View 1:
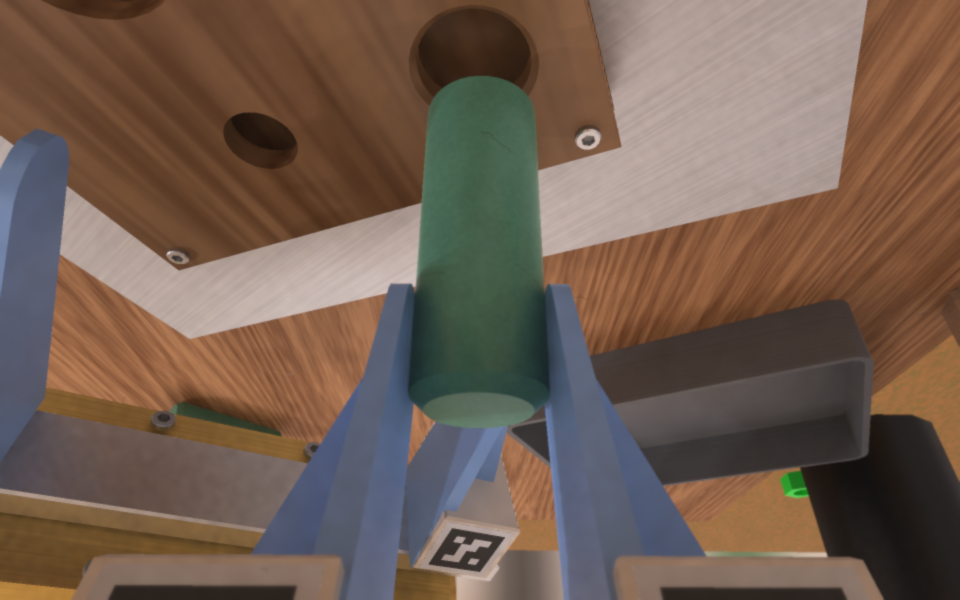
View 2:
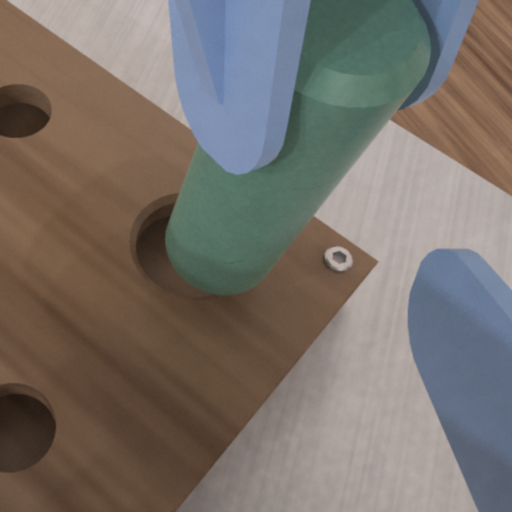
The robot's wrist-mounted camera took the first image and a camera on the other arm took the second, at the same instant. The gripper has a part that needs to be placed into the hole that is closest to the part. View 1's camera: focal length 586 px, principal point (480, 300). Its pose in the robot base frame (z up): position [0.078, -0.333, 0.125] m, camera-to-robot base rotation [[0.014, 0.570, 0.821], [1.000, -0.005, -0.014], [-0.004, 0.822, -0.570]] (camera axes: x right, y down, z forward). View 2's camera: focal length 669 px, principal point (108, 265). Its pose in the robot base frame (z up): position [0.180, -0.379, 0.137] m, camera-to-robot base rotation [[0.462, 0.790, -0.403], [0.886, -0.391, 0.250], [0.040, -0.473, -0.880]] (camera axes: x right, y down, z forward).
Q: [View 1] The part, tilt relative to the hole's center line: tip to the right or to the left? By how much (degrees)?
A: 0°
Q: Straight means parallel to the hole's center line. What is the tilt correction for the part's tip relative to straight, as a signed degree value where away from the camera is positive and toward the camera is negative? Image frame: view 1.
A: +6°
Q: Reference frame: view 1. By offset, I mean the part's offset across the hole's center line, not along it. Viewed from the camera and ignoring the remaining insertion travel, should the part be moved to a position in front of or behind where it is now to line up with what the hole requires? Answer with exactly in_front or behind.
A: in_front
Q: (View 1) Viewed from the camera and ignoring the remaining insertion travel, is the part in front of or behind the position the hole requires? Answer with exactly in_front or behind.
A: behind
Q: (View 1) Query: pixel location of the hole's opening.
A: (473, 68)
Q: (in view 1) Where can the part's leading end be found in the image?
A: (481, 111)
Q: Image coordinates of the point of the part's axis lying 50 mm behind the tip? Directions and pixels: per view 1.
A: (479, 389)
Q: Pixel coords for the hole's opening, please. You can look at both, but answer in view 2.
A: (191, 244)
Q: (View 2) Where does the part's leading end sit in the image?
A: (217, 248)
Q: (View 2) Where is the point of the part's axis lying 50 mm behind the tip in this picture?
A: (335, 36)
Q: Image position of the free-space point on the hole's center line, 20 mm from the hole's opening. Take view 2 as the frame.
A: (211, 176)
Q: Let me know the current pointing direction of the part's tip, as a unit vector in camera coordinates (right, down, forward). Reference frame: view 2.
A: [-0.08, 0.39, 0.92]
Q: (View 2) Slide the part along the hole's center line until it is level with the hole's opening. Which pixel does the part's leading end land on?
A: (211, 262)
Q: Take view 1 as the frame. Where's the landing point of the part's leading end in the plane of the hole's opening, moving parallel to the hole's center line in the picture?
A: (481, 92)
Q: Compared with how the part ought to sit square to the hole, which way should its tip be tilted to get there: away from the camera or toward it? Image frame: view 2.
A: Toward it
